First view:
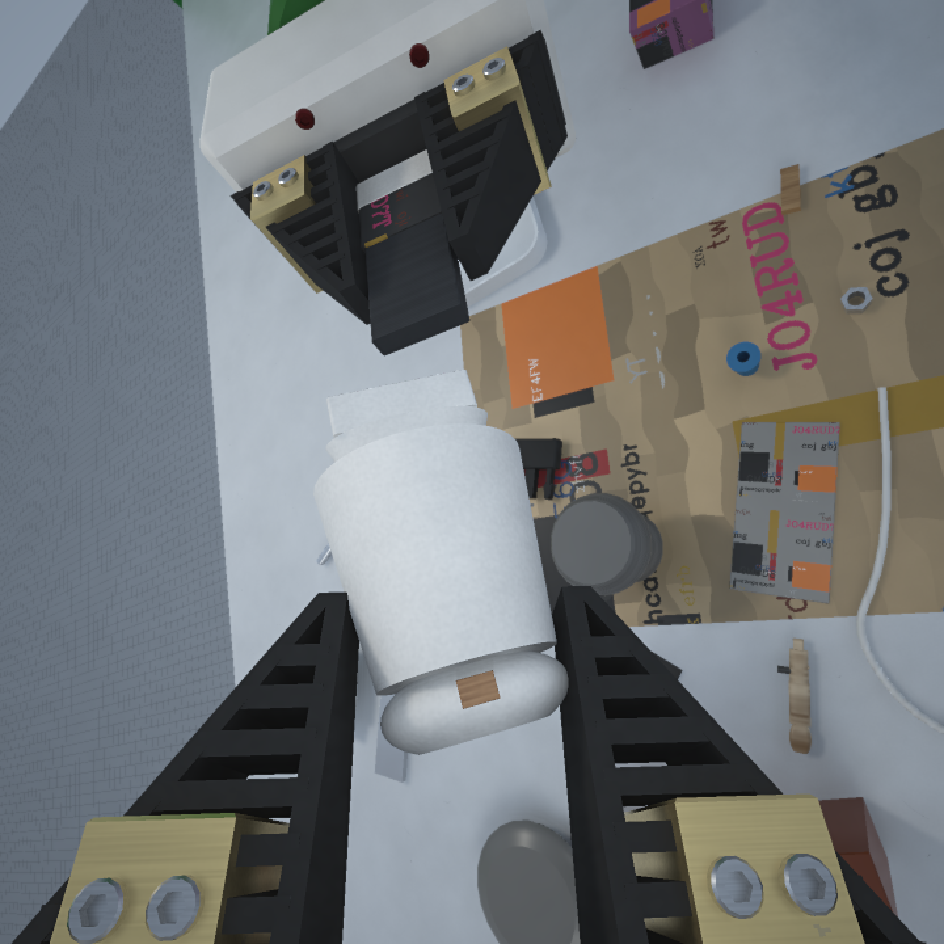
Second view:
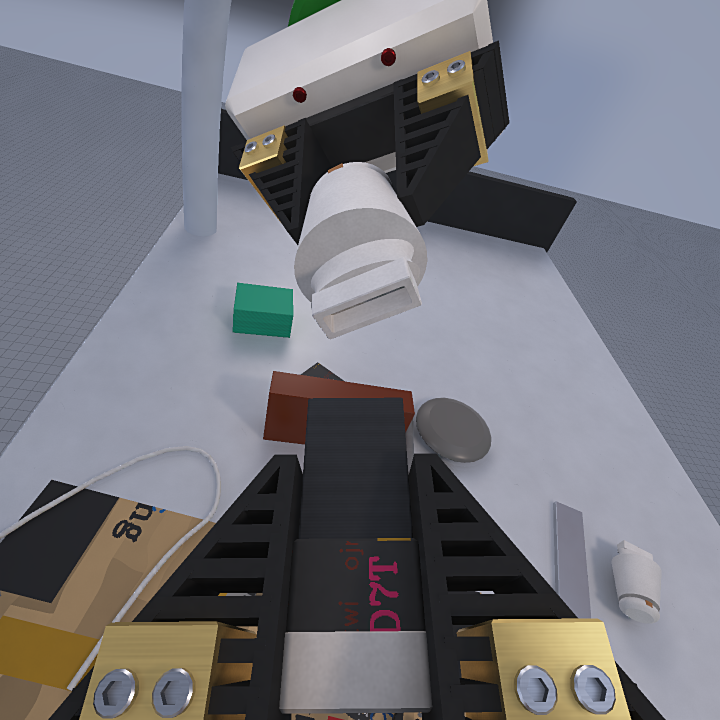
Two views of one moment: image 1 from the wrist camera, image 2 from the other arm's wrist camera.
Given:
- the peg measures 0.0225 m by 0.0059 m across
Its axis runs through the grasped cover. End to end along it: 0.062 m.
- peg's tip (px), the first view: [420, 331]
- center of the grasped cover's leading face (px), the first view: [399, 396]
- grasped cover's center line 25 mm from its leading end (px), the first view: [428, 512]
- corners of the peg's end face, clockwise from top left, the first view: [370, 341], [460, 303], [470, 321], [383, 356]
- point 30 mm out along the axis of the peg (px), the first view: [435, 441]
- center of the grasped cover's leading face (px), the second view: [367, 310]
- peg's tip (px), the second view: [355, 404]
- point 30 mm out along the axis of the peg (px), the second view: [355, 310]
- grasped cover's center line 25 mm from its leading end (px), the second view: [359, 254]
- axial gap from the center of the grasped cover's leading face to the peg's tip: 22.8 mm
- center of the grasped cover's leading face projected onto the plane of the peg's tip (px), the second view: [368, 386]
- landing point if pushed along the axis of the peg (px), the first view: [391, 313]
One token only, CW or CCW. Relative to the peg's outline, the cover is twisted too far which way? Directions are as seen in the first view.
CW
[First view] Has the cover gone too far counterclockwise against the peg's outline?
No
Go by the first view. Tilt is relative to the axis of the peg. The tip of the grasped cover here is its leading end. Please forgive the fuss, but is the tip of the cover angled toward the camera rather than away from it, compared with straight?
Yes
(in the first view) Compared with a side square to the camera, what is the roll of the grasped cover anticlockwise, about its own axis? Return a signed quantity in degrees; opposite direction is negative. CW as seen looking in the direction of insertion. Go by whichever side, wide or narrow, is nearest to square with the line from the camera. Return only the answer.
-3
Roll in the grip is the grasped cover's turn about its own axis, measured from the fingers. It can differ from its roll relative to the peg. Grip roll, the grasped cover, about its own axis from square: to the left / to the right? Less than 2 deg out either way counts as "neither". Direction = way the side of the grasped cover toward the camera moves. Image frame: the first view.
neither
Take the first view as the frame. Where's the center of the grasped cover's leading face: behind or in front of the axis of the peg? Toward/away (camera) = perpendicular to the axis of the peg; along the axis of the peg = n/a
in front
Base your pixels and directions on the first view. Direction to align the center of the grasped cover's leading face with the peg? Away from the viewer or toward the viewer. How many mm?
away, 6.3 mm
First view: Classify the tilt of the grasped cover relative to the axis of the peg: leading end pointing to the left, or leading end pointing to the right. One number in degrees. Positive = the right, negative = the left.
-7
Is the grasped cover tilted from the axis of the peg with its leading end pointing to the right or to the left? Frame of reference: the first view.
left
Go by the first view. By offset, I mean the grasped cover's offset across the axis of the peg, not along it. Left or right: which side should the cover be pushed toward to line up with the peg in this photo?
right
